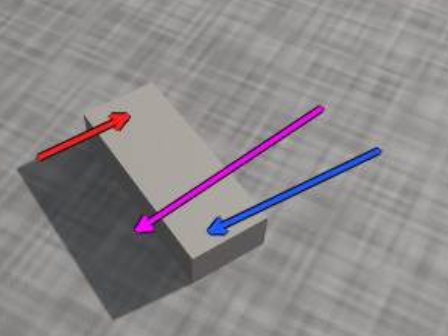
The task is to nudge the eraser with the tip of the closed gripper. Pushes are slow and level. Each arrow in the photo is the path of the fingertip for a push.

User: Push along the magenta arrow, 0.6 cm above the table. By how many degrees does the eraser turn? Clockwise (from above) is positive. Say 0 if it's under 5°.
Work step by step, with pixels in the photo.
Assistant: The push goes from [320, 108] to [138, 229].
In the photo, it goes mostly left.
The center of mass is at [171, 176].
The push's line passes below the center of mass.
Pushing left, below the center of mass, turns it clockwise.
Answer: 39
